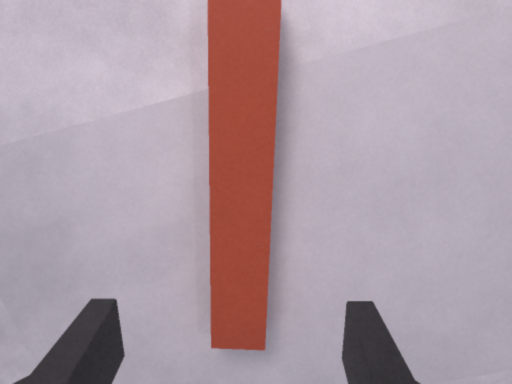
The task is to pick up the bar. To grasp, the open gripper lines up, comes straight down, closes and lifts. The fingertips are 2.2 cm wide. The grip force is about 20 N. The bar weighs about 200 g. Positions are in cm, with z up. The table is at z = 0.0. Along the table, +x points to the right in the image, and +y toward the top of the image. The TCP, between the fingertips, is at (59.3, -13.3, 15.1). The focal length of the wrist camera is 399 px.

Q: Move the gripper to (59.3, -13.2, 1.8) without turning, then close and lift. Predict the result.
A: It's held firmly, and lifts cleanly.

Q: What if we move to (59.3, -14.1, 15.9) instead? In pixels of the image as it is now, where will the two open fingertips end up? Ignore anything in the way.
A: (115, 368) and (346, 371)

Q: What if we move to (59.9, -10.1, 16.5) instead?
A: (109, 260) and (386, 262)
